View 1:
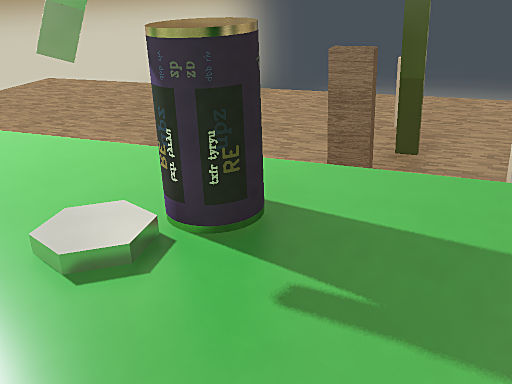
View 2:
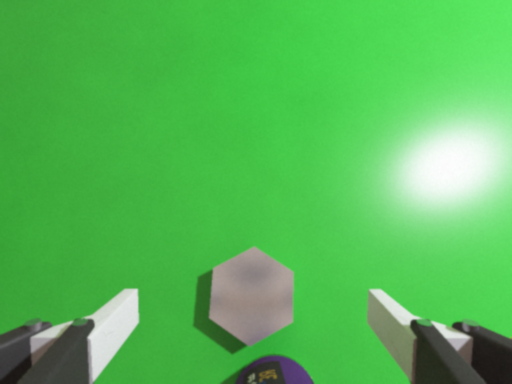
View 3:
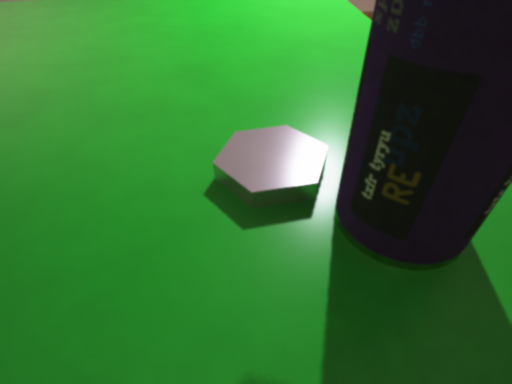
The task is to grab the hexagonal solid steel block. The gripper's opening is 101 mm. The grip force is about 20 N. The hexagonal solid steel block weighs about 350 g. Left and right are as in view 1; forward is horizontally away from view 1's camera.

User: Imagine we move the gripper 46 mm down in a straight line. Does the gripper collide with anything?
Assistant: No.
